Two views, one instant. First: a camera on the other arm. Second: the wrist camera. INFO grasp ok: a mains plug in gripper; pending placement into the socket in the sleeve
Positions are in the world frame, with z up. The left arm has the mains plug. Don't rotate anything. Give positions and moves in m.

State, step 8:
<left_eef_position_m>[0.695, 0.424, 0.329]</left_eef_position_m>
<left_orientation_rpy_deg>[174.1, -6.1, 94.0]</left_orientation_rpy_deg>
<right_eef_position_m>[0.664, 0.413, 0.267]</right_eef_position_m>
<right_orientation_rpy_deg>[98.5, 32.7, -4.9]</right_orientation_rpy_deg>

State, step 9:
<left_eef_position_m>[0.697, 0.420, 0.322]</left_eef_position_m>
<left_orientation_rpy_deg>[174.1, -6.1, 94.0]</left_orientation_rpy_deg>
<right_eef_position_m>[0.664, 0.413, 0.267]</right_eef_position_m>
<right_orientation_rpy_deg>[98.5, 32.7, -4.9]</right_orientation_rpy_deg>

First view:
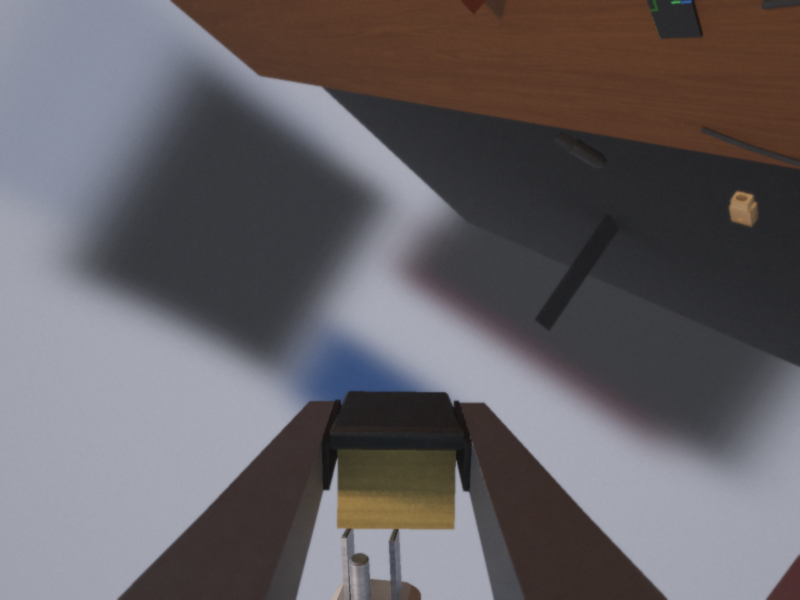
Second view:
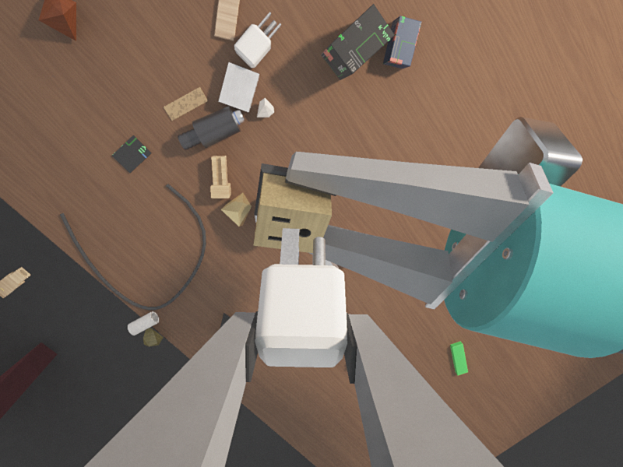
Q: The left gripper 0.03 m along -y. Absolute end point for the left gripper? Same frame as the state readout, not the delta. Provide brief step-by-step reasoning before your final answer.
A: Now at [0.697, 0.420, 0.322]
Move by [0.000, -0.030, 0.000]
x: 0.697 + 0.000 = 0.697
y: 0.420 - 0.030 = 0.390
z: 0.322 + 0.000 = 0.322
Answer: [0.697, 0.390, 0.322]
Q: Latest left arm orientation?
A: [174.1, -6.1, 94.0]
